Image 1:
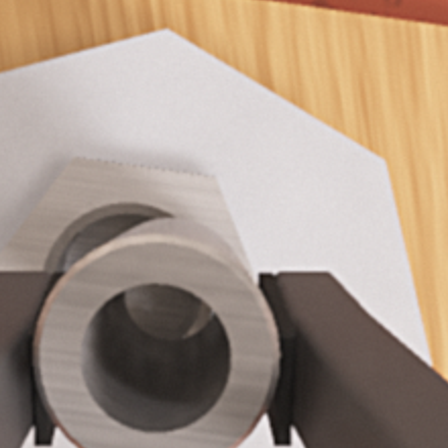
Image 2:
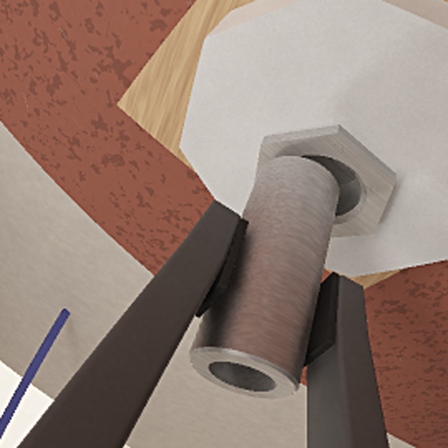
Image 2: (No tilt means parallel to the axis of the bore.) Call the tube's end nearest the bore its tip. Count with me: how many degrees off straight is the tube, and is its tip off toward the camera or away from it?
2 degrees, toward the camera.
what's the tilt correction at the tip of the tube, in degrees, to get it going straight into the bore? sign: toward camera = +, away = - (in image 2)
-2°
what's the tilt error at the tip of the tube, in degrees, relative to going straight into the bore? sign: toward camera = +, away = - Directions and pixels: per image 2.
+2°
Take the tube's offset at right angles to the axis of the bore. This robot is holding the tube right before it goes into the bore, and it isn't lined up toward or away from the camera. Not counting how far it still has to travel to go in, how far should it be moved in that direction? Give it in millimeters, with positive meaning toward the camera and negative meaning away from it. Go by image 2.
-3.0 mm
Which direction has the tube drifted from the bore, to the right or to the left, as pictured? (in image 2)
It has drifted to the left.
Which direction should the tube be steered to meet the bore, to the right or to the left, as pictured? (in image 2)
It should be steered to the right.
